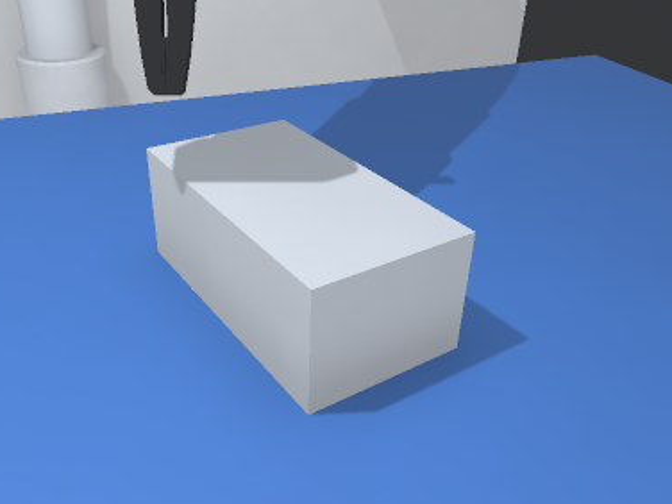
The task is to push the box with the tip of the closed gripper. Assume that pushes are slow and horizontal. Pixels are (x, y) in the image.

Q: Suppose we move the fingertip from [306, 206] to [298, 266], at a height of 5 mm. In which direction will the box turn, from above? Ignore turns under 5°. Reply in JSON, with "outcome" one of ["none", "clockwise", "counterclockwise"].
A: {"outcome": "counterclockwise"}
